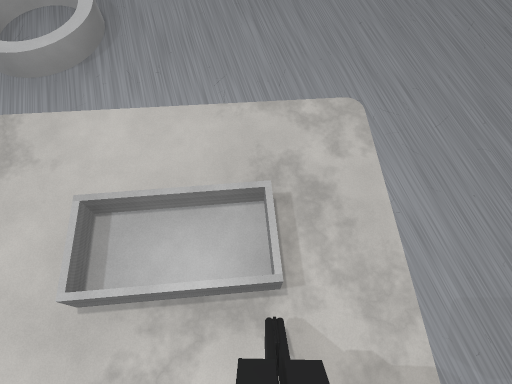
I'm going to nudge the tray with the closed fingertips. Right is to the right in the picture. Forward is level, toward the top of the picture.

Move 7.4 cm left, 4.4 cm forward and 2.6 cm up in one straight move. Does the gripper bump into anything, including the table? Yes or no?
No

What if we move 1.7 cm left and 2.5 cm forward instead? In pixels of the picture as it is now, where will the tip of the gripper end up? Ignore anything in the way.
(240, 281)

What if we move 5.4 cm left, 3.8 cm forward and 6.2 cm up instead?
(138, 211)

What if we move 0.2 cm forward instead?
(273, 327)
